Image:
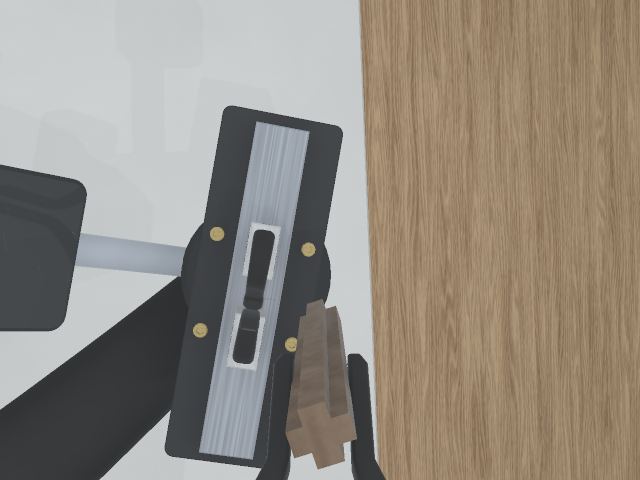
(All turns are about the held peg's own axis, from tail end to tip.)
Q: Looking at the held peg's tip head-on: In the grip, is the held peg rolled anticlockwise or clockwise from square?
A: Clockwise

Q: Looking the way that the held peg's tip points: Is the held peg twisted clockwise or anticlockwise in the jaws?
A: Anticlockwise

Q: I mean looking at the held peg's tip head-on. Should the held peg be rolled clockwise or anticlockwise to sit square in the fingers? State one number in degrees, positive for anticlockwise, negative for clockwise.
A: +18

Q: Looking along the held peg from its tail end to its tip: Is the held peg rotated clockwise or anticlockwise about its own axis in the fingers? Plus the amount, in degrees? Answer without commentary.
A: 18 deg anticlockwise
